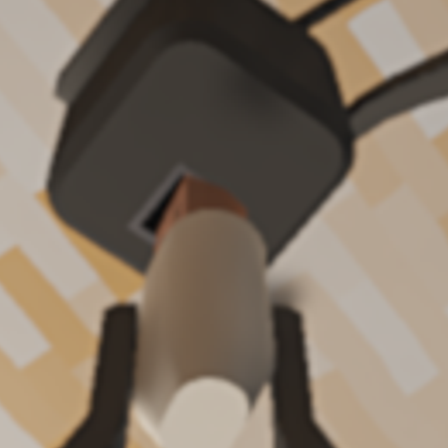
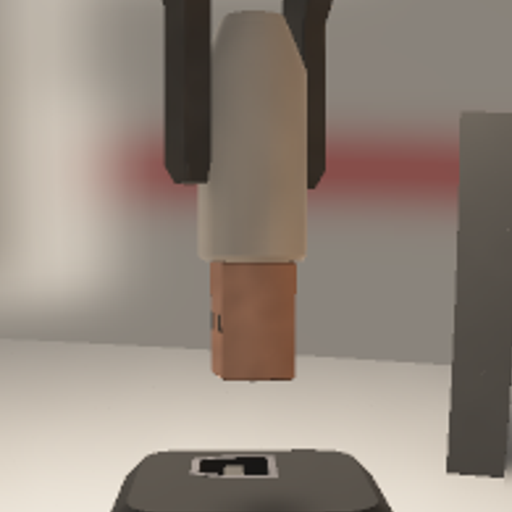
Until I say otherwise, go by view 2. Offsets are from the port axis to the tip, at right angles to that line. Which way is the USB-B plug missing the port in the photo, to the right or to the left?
It's missing it to the right.
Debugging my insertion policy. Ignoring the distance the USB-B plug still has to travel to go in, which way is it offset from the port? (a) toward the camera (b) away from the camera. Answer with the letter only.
a
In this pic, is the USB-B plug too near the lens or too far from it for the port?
Too near
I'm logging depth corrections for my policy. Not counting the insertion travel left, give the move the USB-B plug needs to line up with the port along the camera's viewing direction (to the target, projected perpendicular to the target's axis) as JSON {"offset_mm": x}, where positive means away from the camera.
{"offset_mm": 5.6}
